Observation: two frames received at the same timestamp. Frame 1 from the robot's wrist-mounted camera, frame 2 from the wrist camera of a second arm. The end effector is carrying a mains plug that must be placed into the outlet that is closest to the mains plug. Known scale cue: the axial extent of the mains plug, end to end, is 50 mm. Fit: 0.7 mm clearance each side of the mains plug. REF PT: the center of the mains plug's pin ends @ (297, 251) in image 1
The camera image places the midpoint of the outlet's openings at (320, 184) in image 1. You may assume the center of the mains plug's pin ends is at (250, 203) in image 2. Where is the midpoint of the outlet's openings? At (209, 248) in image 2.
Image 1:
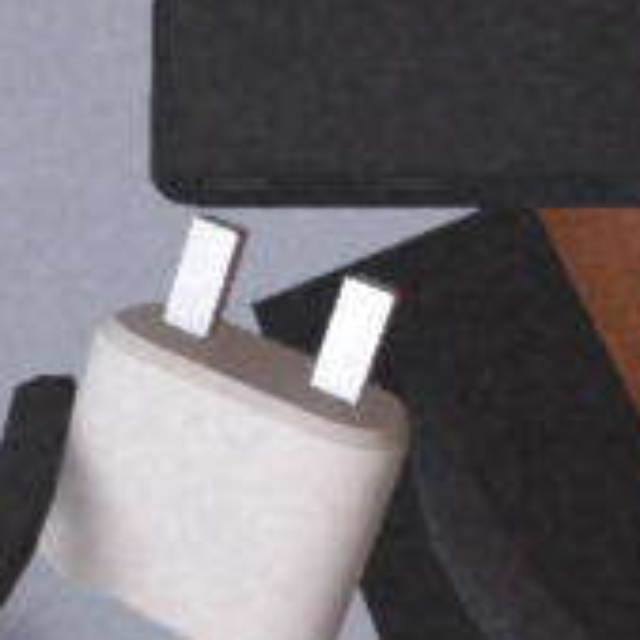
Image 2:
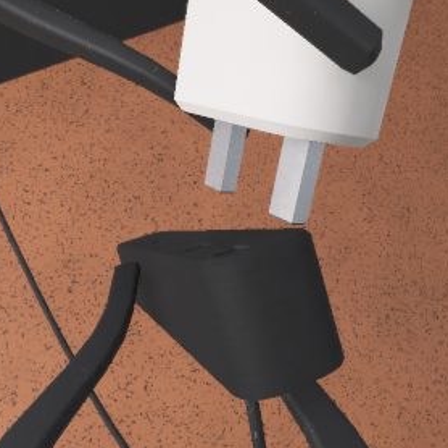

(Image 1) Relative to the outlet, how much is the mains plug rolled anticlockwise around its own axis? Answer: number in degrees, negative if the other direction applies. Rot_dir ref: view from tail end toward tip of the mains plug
16

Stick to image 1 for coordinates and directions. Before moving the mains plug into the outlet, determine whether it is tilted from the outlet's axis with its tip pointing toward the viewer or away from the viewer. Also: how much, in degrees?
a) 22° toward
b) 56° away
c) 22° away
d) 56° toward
a

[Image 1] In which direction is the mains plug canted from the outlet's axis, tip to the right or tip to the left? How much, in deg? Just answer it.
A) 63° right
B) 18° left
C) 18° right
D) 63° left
C

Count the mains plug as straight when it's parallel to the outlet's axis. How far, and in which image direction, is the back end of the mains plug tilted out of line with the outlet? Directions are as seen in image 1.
18° to the left

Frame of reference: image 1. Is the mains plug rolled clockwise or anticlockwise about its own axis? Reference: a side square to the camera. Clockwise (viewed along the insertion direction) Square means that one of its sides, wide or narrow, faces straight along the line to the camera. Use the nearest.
anticlockwise

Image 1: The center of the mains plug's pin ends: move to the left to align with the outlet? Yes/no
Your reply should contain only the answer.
no

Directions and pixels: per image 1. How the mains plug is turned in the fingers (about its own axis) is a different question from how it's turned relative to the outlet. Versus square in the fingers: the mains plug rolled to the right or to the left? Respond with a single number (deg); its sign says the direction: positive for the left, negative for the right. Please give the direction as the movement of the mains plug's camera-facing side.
20

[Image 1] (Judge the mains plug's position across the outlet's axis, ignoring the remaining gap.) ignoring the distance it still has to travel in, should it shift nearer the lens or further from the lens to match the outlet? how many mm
nearer the lens, 10.1 mm

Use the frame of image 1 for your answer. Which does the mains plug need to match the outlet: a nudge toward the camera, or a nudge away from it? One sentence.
It needs a nudge toward the camera.
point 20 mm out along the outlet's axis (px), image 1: (320, 349)
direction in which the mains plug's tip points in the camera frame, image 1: [0.31, -0.93, -0.20]
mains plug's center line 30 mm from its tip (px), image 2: (280, 50)
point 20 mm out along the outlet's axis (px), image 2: (182, 153)
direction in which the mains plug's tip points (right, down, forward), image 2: [-0.17, 0.95, 0.24]
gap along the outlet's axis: 6.5 mm
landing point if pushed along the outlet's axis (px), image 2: (258, 234)
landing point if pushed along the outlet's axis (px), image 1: (297, 201)
